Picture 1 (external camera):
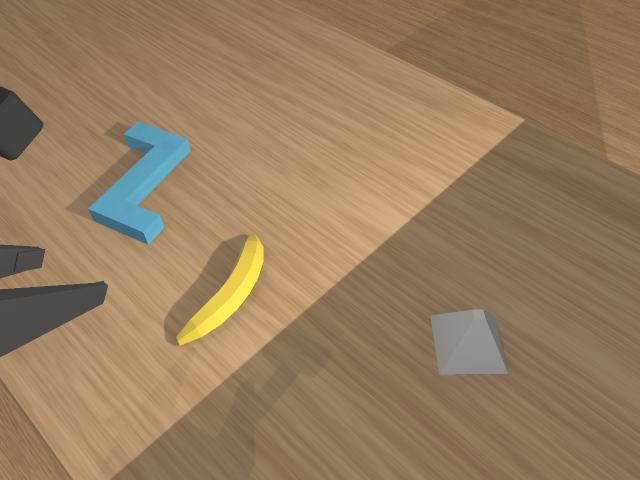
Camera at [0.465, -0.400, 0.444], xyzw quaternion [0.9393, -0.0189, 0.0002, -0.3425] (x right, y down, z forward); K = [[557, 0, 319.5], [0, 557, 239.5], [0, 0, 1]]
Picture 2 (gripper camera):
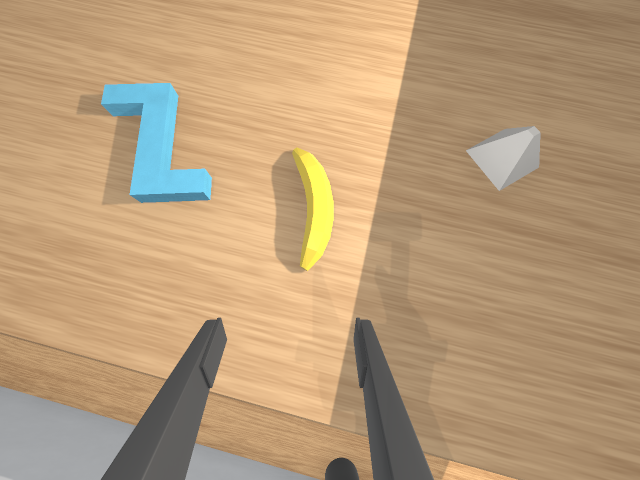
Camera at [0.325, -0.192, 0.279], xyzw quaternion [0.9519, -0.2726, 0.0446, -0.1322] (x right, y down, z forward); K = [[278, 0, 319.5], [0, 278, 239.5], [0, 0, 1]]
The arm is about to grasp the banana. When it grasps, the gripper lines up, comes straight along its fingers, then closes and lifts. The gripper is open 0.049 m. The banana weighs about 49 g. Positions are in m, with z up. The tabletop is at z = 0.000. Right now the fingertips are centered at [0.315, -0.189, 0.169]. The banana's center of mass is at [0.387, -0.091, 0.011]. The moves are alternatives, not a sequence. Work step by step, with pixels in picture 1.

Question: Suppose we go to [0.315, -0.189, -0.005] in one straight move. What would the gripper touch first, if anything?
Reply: Path of the gripper's tip: [71, 274] to [143, 395]
Height above the table: 0.169 m to -0.005 m
After 0.165 m, a finger hits the table at [162, 411].
Answer: The table

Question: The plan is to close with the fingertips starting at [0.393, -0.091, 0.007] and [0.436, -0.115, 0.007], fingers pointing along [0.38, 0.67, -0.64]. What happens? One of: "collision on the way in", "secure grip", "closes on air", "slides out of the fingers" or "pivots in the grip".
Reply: Open fingertips: [239, 289] and [283, 309]
Their height above the table: 0.007 m
Way in: a finger hits the banana at [220, 302].
Answer: collision on the way in

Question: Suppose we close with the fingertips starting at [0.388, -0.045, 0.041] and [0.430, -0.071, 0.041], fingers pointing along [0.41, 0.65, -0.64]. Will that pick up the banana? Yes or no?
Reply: Open fingertips: [232, 230] and [275, 249]
Their height above the table: 0.041 m
Way in: clear.
Between the pads: nothing. They close 0.017 m to the side of it.
Answer: No

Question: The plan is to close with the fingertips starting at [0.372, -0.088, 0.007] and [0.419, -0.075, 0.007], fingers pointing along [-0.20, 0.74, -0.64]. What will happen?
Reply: Open fingertips: [217, 288] and [267, 275]
Their height above the table: 0.007 m
Way in: a finger hits the banana at [220, 302].
Answer: A finger hits the banana on the way in.

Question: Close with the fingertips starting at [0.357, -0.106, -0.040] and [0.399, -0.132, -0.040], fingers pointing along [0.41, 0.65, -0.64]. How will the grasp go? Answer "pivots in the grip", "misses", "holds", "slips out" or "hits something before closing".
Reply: Open fingertips: [208, 330] and [248, 352]
Their height above the table: -0.040 m
Way in: a finger hits the table at [206, 381].
Answer: hits something before closing

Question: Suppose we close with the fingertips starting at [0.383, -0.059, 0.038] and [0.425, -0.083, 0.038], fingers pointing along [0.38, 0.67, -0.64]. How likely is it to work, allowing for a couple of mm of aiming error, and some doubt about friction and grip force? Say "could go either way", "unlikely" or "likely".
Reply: Open fingertips: [226, 243] and [270, 262]
Their height above the table: 0.038 m
Way in: clear.
Between the pads: nothing. They close 0.013 m to the side of it.
Answer: unlikely
